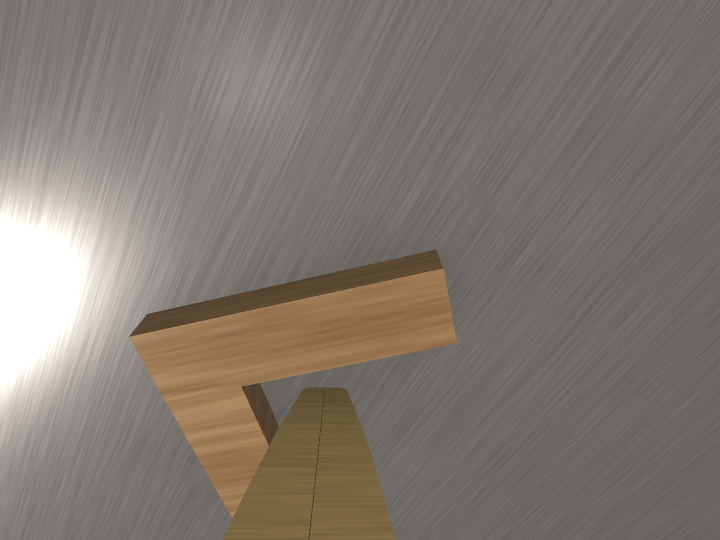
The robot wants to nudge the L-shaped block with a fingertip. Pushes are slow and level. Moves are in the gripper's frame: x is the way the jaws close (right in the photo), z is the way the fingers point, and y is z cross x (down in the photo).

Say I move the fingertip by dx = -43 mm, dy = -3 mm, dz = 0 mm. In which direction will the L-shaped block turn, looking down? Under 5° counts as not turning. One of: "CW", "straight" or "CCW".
straight

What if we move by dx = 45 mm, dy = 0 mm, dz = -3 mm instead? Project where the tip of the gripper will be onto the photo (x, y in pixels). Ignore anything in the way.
[468, 401]

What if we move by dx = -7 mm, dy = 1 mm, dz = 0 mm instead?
[303, 394]

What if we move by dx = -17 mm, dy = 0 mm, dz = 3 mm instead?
[272, 386]
